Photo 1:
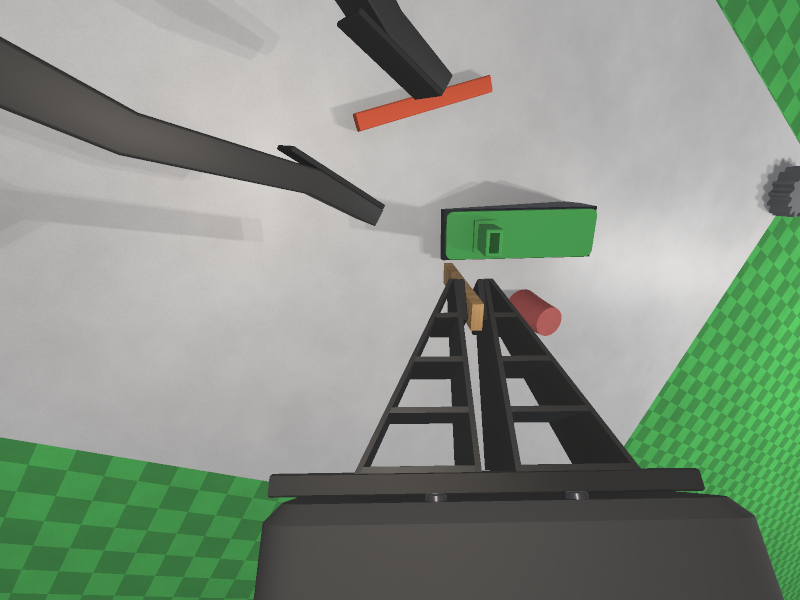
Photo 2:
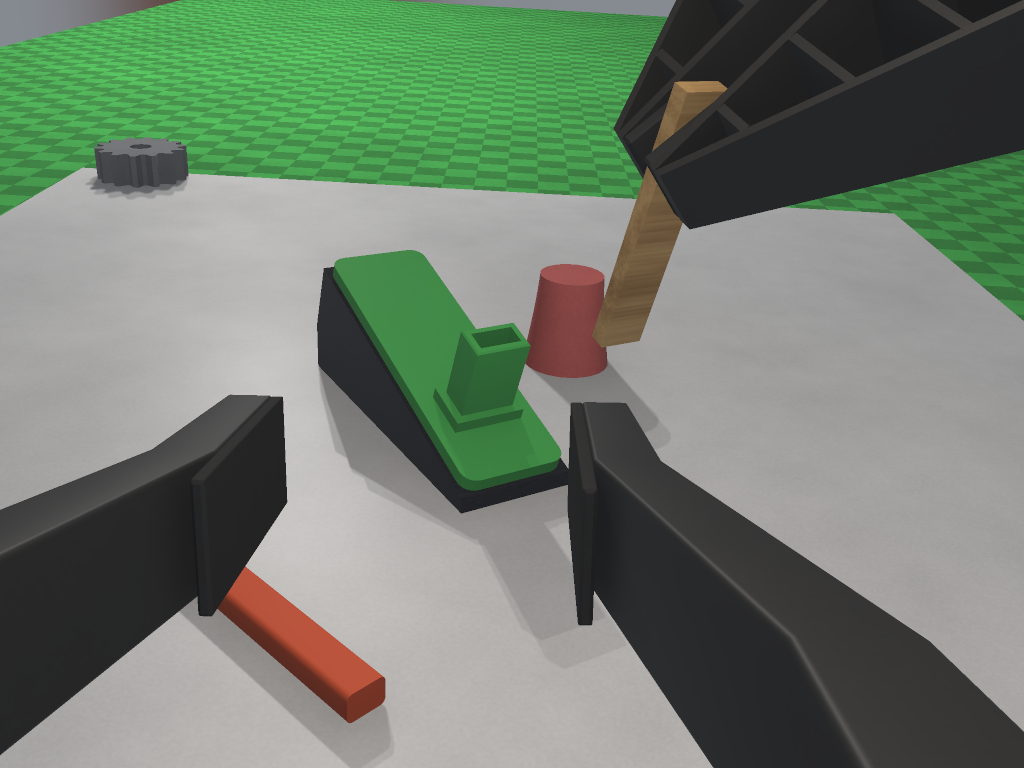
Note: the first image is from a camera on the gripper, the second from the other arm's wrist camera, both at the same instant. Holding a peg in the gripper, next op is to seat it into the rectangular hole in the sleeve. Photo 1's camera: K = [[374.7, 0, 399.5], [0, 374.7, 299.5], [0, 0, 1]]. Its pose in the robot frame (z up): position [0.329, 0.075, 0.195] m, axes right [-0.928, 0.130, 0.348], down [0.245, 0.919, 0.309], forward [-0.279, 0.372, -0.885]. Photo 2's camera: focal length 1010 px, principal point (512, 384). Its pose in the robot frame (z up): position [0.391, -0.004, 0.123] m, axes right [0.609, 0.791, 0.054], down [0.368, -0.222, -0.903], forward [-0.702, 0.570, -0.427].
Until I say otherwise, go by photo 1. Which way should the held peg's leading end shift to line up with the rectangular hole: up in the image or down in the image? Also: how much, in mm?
up, 9.6 mm
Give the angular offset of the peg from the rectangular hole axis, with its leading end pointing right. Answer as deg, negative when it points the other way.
-2.0
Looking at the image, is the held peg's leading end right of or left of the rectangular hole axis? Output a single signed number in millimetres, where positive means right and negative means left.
-26.0
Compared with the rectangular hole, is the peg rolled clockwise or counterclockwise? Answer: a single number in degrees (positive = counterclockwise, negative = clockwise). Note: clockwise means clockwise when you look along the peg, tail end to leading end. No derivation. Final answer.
-1.4
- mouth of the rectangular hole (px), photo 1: (494, 243)
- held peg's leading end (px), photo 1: (447, 272)
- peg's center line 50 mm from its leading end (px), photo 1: (474, 312)
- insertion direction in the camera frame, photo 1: [-0.02, -0.34, 0.94]
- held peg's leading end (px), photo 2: (615, 338)
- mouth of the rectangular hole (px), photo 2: (496, 337)
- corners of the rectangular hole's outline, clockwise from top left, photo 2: (471, 333), (511, 326), (521, 340), (481, 348)
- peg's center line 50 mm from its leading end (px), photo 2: (695, 109)
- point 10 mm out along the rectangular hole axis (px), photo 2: (505, 302)
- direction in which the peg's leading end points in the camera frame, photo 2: [-0.20, 0.75, 0.63]
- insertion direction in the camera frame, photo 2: [-0.22, 0.73, 0.65]
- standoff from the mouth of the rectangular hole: 20.0 mm
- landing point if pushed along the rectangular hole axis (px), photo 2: (589, 409)
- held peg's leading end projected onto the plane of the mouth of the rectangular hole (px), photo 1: (442, 262)
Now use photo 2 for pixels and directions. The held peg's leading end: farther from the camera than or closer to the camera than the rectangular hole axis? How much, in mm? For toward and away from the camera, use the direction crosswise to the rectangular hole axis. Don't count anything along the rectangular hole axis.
closer, 13.7 mm
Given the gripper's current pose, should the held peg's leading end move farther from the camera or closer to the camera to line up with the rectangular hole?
farther
